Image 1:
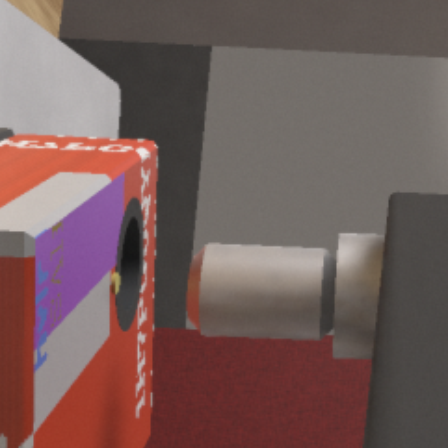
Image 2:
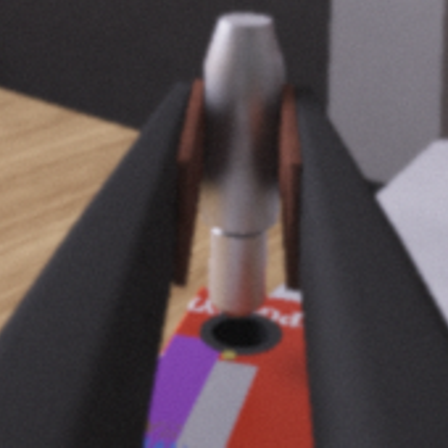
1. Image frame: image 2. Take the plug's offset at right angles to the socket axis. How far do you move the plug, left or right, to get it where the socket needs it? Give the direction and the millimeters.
1 mm right

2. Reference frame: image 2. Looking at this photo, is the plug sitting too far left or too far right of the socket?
It's sitting too far left.

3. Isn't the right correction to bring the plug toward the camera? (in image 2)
No

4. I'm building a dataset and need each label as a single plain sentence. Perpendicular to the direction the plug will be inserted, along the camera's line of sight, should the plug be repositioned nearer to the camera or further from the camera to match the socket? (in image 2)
It should be repositioned further from the camera.

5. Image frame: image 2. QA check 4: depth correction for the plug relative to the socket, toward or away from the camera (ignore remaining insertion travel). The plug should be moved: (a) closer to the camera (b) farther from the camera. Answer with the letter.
b
